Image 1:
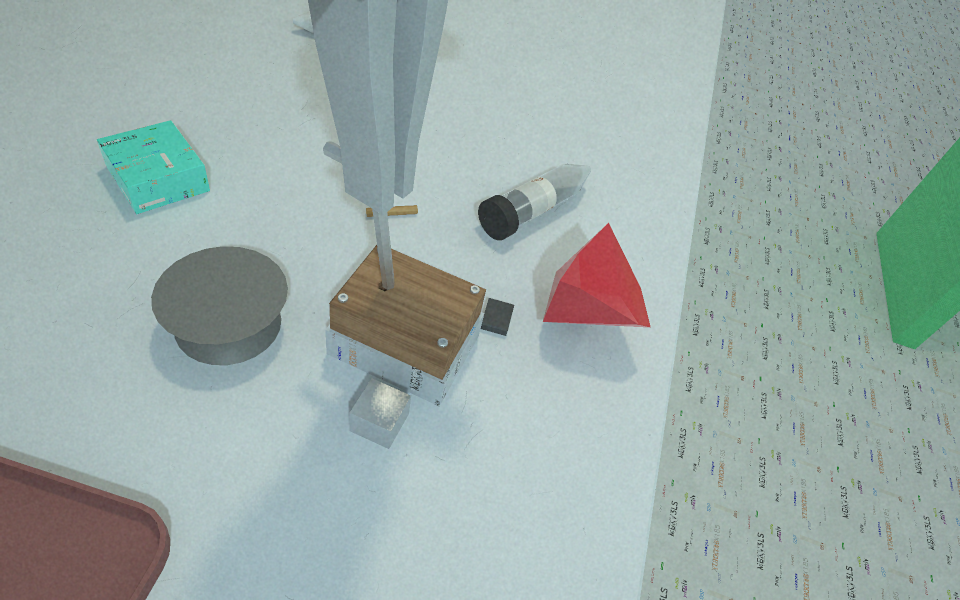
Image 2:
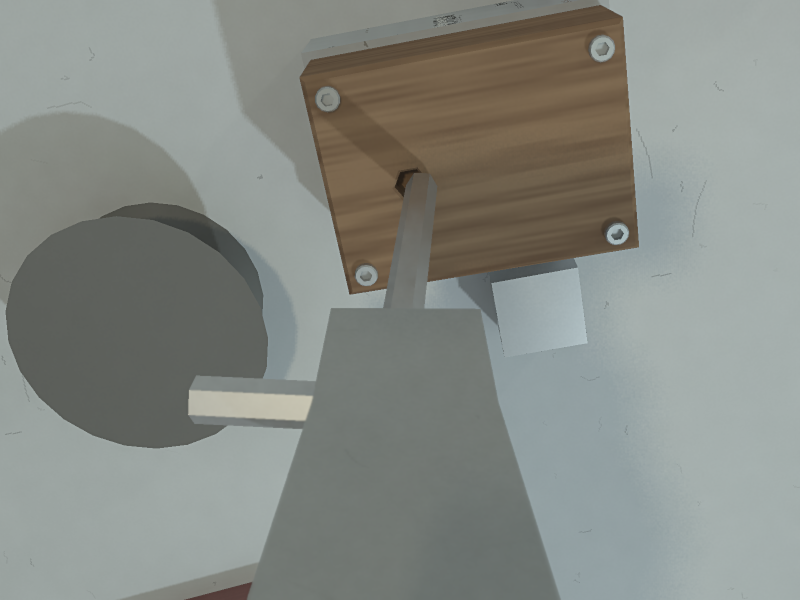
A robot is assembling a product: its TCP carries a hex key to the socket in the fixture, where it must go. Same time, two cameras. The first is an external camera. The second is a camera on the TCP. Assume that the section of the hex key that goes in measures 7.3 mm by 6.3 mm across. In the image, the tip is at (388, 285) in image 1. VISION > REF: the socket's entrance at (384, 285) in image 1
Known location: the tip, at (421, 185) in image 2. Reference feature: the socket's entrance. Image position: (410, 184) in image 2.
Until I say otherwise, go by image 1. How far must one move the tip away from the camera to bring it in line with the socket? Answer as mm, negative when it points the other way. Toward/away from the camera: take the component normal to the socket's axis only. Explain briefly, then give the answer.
Image 1: tip at (388, 285), socket at (384, 285)
Image 2: tip at (421, 185), socket at (410, 184)
Let g be the gap along the axis, d the offset away from image 1's camera, and s the offset to the right in image 1
s ≈ 2.3 mm
In image 1 it looks 0.2 mm out along the axis: 0.65 g + 0.76 d = 0.2
In image 2 it looks 0.0 mm out along the axis: 0.3 g - 0.77 d - 0.56 s = 0.0
Solving: g = 1.6 mm, d = -1.1 mm
So: 1.1

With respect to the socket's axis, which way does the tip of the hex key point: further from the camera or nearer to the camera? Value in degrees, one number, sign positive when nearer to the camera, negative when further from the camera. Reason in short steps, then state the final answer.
If it were straight, the hex key would be seen about 41° from end-on
It's seen about 39° from end-on
Its tail end leans 41 - 39 = 2° nearer to the camera, so its tip points further from the camera
So: -2

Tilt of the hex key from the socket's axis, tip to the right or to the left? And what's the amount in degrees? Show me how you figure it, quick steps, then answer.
Tip at (388, 285)
50 mm back along its center line: (381, 223)
If it were straight, that would be at (393, 221)
The difference has a component of 11.6 px to the left
At about 1.99 px/mm, that's 11.6 / 1.99 = 5.8 mm
Its tail end leans asin(5.8 / 50) = 7° that way, so its tip points to the right
So: Right, 7°

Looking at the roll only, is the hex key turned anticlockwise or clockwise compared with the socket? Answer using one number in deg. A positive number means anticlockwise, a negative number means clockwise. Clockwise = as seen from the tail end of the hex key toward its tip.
-11
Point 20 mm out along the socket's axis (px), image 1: (386, 261)
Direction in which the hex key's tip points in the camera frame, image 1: [-0.03, 0.61, 0.79]
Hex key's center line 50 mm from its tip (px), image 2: (405, 293)
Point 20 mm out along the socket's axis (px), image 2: (410, 213)
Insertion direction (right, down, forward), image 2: [0.01, -0.42, 0.91]
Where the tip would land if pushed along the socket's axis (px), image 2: (421, 183)
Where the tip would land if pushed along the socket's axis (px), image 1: (388, 287)
